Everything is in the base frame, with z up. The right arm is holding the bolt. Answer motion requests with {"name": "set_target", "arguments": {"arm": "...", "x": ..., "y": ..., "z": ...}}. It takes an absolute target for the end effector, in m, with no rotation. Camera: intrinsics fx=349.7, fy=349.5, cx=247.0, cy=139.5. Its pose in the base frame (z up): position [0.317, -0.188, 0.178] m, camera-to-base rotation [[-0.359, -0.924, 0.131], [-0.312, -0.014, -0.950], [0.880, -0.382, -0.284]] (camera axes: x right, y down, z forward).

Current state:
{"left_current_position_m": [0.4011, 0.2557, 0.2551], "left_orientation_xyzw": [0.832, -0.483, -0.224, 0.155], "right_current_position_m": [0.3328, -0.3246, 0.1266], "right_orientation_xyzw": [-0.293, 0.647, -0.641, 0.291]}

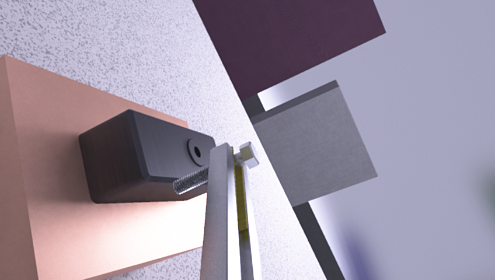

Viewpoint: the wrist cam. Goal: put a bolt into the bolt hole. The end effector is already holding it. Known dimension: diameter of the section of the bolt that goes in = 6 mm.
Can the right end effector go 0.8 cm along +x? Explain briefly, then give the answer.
Now at [0.3328, -0.3246, 0.1266]
Move by [0.0080, 0.0000, 0.0000]
x: 0.3328 + 0.0080 = 0.3408
y: -0.3246 + 0.0000 = -0.3246
z: 0.1266 + 0.0000 = 0.1266
Answer: {"name": "set_target", "arguments": {"arm": "right", "x": 0.3408, "y": -0.3246, "z": 0.1266}}
